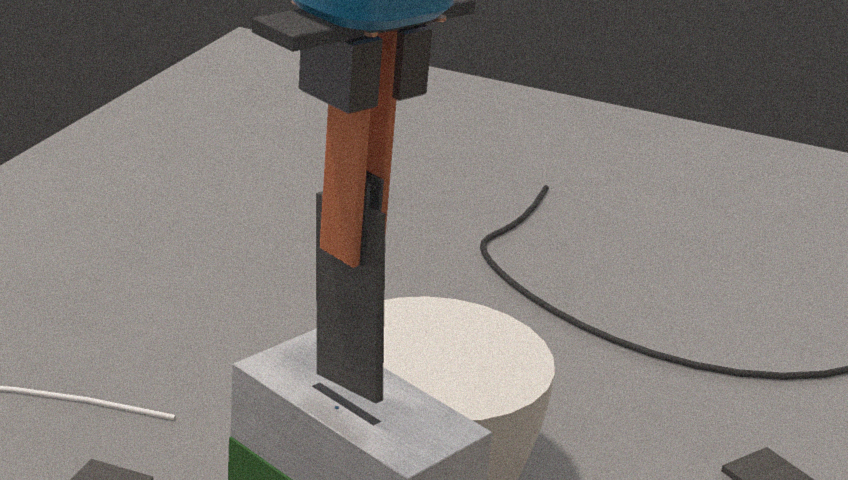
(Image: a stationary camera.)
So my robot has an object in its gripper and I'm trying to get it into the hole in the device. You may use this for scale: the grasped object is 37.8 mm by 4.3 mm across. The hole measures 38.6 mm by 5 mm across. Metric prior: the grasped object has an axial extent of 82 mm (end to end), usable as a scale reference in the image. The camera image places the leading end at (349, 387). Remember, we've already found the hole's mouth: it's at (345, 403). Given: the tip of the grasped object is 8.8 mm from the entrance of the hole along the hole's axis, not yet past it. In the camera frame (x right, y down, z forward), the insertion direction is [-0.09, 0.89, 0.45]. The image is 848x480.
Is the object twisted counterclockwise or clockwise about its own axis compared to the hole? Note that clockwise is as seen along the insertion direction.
Clockwise
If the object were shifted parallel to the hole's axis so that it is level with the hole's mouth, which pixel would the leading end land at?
(347, 404)
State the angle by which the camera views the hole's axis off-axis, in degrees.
56°
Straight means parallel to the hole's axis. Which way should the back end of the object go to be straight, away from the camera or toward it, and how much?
Toward the camera, 7 degrees.
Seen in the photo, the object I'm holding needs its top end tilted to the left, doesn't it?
No
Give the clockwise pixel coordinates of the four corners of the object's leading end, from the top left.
(316, 374), (324, 371), (383, 400), (375, 404)
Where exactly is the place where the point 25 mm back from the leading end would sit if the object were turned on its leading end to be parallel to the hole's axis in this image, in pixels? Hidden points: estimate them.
(352, 336)
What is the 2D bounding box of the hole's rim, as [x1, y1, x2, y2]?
[311, 382, 381, 425]
